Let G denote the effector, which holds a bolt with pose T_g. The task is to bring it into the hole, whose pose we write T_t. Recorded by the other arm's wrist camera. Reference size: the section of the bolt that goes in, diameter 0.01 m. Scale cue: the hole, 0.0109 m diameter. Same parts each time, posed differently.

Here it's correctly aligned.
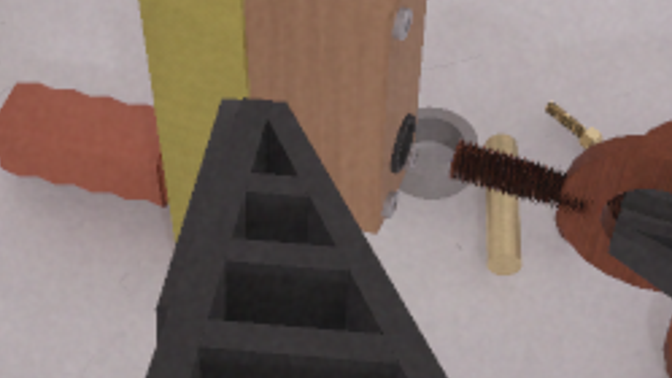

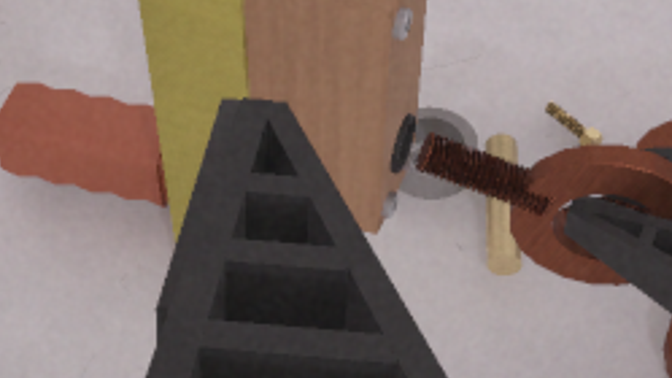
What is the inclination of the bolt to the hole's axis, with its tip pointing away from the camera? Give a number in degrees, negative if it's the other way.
-21

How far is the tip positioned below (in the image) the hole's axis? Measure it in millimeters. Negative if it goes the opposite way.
0.3

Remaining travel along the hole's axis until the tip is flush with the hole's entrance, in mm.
3.5 mm

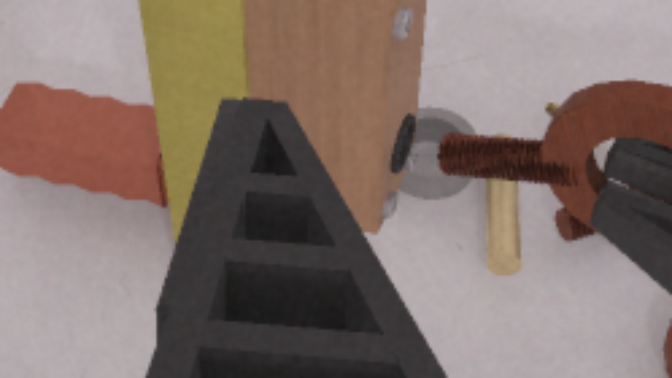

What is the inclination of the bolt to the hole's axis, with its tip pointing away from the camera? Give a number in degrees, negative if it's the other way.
18

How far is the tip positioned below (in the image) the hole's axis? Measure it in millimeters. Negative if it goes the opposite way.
-0.6

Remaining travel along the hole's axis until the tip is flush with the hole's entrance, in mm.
8.9 mm

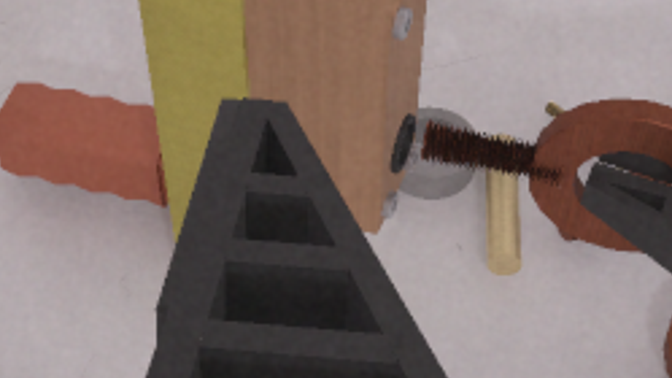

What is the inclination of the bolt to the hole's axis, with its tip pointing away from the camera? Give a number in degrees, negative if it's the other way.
-4

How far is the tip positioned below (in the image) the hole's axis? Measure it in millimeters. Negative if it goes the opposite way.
-2.2

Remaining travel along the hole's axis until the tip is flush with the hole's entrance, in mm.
3.4 mm

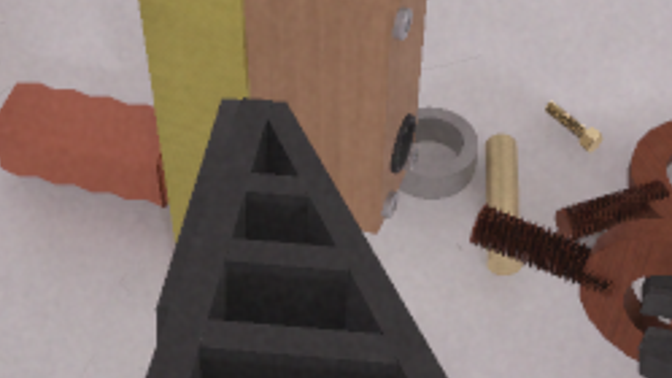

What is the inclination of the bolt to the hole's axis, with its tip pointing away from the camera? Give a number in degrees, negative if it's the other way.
3

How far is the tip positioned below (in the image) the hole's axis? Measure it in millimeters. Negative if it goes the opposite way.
12.2

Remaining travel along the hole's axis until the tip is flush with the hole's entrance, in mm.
21.4 mm

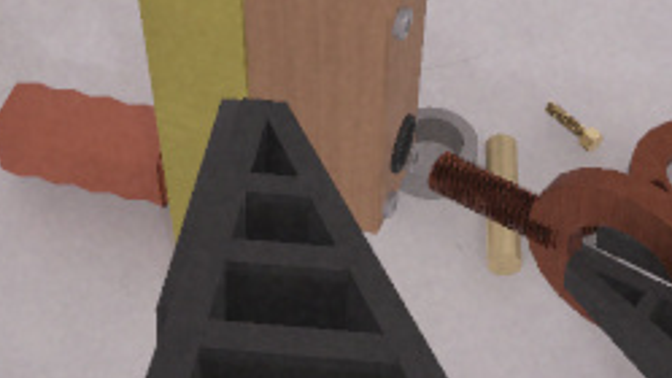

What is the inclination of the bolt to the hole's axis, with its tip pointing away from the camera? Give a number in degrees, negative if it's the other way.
15

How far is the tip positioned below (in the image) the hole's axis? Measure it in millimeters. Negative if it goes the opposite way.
3.5

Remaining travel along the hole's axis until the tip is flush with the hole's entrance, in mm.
9.2 mm
